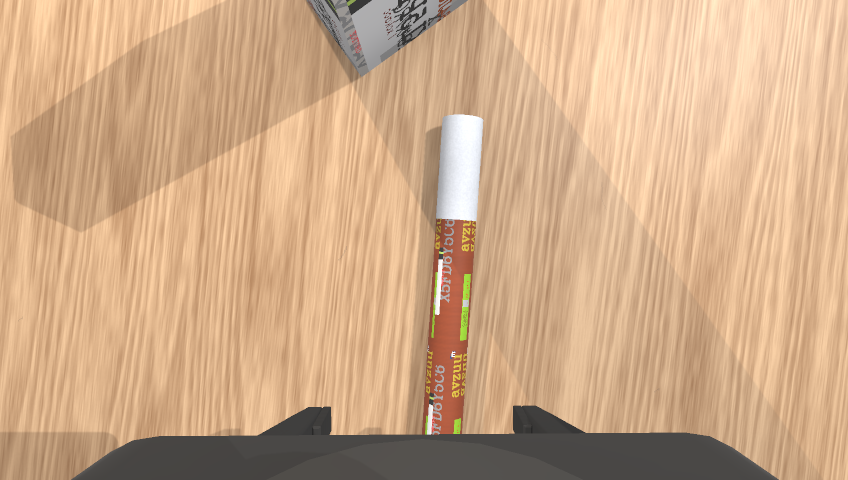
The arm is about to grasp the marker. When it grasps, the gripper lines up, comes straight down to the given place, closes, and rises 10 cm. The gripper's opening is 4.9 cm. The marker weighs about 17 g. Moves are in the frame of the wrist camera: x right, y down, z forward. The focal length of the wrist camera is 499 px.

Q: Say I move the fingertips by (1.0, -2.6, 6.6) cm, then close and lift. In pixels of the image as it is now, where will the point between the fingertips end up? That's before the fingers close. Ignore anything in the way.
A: (447, 294)

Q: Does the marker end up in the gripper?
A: Yes.
